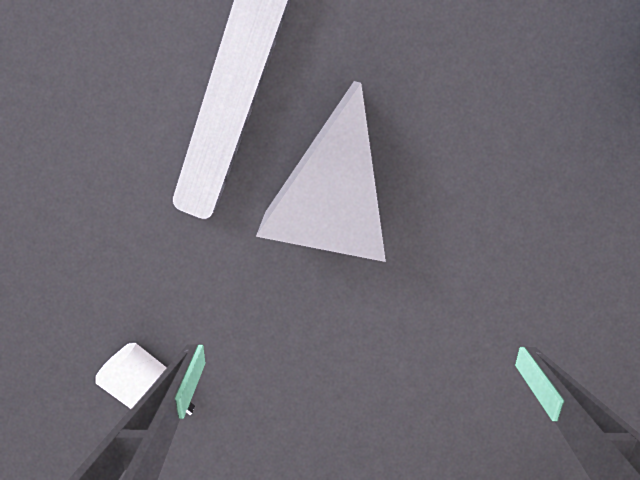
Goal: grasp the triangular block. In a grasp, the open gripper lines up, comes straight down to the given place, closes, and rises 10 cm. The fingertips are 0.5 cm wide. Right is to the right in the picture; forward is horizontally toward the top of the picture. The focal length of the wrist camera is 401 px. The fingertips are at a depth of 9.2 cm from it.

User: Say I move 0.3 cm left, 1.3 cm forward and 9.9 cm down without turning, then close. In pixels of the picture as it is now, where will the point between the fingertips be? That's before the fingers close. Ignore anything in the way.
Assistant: (335, 186)

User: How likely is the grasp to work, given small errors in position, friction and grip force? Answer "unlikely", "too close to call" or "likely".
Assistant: likely

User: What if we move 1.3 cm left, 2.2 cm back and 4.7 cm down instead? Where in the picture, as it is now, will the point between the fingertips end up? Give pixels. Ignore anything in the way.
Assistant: (309, 319)

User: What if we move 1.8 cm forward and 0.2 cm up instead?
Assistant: (365, 291)

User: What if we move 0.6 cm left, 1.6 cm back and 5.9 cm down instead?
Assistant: (330, 287)

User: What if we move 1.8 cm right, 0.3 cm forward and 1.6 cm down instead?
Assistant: (424, 306)

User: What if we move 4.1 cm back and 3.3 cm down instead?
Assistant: (347, 388)

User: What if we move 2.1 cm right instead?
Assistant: (450, 354)

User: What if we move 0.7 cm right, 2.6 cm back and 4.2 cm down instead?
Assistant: (366, 336)
